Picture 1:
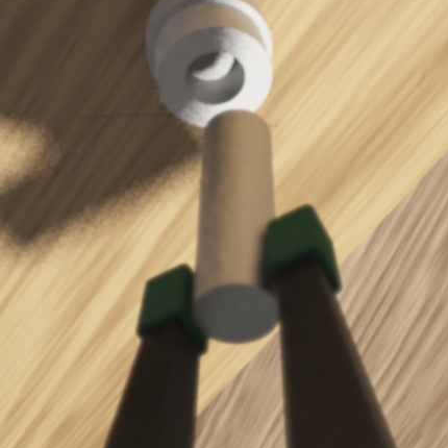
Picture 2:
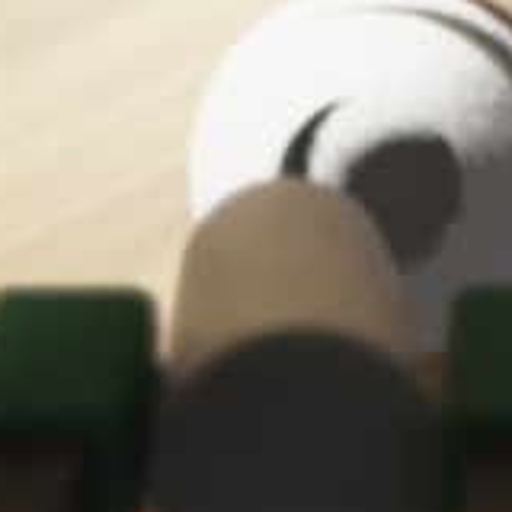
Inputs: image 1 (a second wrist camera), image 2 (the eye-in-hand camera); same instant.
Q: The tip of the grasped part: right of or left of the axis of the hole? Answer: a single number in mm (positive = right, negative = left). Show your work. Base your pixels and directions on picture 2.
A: Leading end at [285, 282], hole at [368, 187]
Gap along the axis ≈ 31.0 mm
Pushed straight in, it lands at [325, 224]
Its miss has a component of 43.1 px left
Scale that way ≈ 12.88 px/mm
Offset = 43.1 / 12.88 = 3.3 mm
Final answer: -3.3
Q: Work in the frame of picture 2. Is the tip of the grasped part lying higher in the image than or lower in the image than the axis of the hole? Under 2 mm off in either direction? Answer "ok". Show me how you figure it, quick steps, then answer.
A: Leading end at [285, 282], hole at [368, 187]
Gap along the axis ≈ 31.0 mm
Pushed straight in, it lands at [325, 224]
Its miss has a component of 36.6 px down in the image
Scale that way ≈ 12.82 px/mm
Offset = 36.6 / 12.82 = 2.9 mm
Final answer: lower
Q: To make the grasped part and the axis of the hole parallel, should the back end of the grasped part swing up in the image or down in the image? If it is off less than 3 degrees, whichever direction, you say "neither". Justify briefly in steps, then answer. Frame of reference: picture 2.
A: Leading end at [285, 282]
30 mm back along its center line: [293, 383]
If it were straight, that would be at [229, 362]
The difference has a component of 21.9 px down in the image
At about 18.4 px/mm, that's 21.9 / 18.4 = 1.2 mm
Its back end leans asin(1.2 / 30) = 2° that way, so its leading end points up in the image
Final answer: neither
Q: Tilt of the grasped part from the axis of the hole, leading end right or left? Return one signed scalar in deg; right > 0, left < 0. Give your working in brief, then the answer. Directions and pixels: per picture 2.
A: Leading end at [285, 282]
30 mm back along its center line: [293, 383]
If it were straight, that would be at [229, 362]
The difference has a component of 63.1 px right
At about 18.54 px/mm, that's 63.1 / 18.54 = 3.4 mm
Its back end leans asin(3.4 / 30) = 7° that way, so its leading end points left
Final answer: -7
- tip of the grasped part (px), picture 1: [237, 137]
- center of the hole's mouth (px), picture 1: [215, 79]
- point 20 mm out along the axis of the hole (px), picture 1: [223, 125]
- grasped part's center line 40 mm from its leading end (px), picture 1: [236, 275]
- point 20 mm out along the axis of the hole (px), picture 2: [349, 218]
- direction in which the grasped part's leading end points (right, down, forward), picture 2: [-0.11, -0.09, 0.99]
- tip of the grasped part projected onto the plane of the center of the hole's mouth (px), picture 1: [221, 63]
